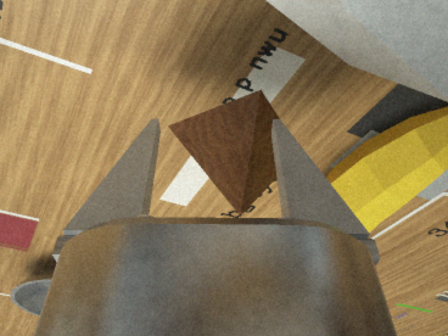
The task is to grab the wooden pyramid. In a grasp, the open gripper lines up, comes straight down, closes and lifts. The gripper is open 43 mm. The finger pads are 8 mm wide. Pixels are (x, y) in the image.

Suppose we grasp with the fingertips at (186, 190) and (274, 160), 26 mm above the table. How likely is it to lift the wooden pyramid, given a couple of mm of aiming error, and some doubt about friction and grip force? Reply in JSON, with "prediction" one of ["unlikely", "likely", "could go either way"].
{"prediction": "could go either way"}
